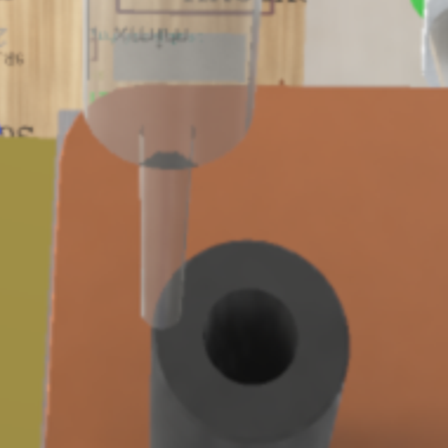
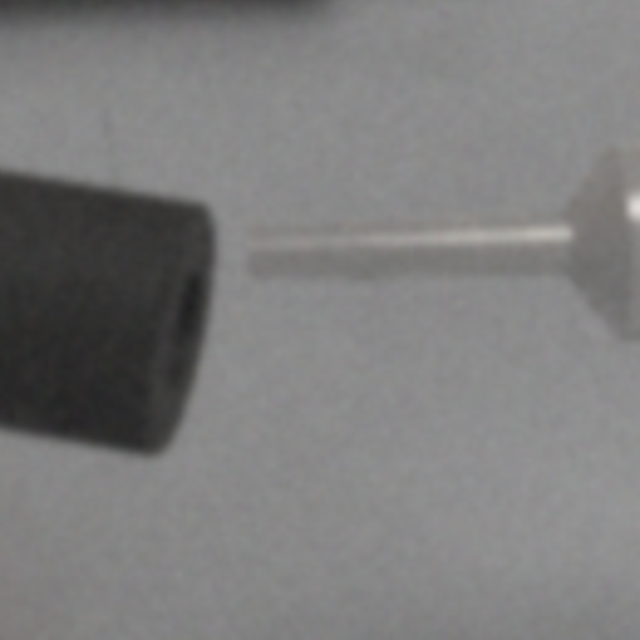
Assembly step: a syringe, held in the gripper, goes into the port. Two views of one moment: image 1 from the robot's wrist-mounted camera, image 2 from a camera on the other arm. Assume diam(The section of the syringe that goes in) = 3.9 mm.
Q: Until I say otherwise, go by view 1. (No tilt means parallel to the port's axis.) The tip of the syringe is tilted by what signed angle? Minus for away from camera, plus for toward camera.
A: +16°
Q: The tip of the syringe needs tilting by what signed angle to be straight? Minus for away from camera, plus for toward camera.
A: -16°
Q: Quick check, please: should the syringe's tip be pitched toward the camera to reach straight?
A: No
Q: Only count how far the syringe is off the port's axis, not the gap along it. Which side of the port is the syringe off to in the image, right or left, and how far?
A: Left, 7.2 mm
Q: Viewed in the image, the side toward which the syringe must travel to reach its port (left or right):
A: Right
